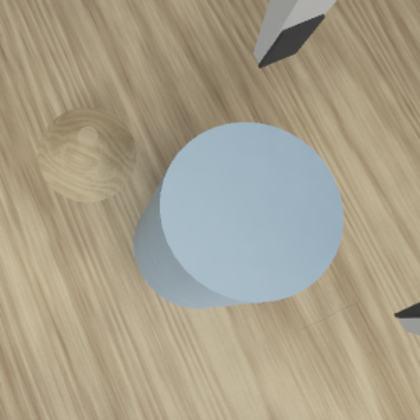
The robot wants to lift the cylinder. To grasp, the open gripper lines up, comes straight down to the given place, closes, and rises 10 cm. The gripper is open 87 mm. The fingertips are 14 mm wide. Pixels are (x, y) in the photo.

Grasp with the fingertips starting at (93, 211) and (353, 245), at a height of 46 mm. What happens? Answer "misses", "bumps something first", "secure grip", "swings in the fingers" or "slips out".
secure grip
